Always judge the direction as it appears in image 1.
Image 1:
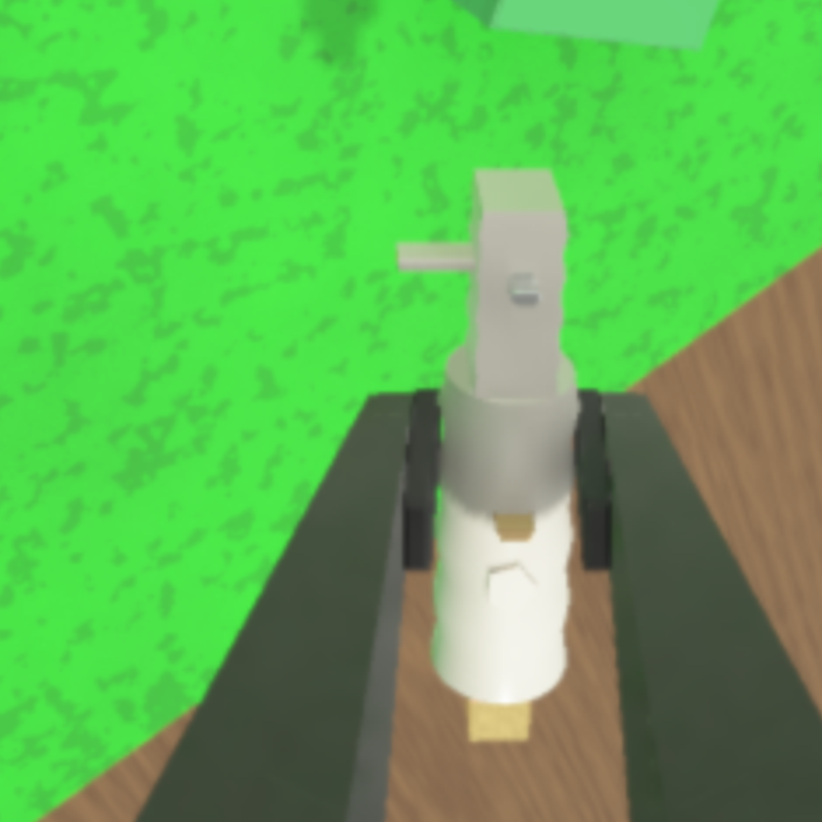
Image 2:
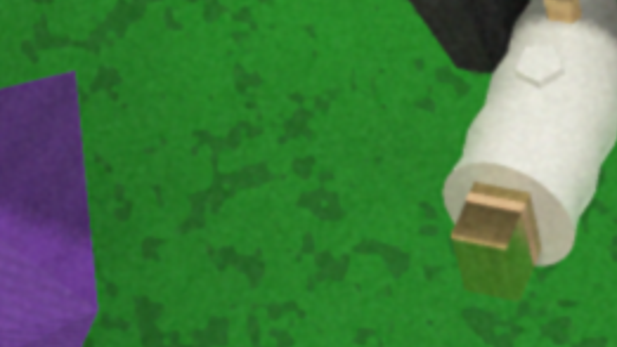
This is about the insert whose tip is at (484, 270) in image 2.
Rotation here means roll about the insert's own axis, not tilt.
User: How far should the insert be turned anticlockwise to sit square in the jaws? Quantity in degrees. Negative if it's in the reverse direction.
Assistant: -5
